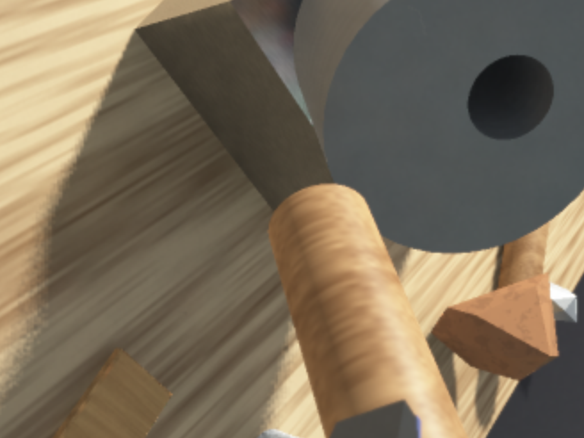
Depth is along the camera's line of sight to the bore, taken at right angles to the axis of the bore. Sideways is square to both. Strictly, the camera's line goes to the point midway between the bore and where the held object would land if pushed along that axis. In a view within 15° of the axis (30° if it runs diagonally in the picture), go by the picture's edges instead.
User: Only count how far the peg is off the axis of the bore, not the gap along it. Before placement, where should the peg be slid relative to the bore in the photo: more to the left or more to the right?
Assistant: It should be slid more to the right.
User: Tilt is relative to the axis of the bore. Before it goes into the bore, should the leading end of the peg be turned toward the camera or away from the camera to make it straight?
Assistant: away
